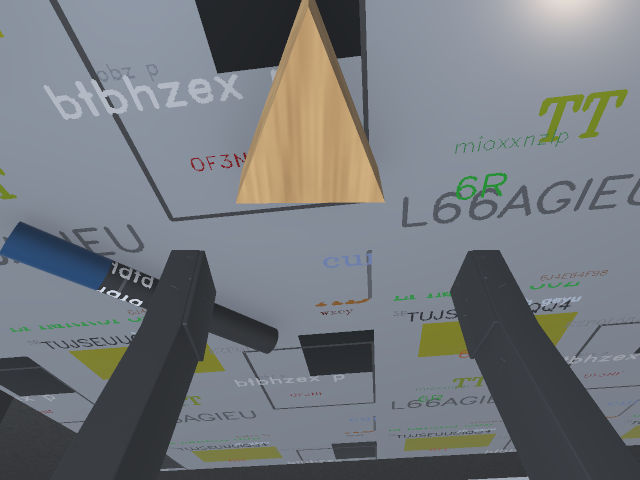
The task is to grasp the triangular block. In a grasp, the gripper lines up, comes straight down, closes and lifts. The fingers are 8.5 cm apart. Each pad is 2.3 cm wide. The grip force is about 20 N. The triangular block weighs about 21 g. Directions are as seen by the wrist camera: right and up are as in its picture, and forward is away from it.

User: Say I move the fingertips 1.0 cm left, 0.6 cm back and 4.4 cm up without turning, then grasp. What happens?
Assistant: It's held firmly, and lifts cleanly.

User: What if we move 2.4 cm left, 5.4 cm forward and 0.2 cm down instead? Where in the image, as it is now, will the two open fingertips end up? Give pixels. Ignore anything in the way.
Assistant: [191, 266] and [369, 266]

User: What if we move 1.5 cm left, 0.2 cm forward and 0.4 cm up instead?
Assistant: [170, 260] and [413, 260]

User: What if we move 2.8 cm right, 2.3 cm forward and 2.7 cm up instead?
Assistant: [297, 200] and [507, 201]
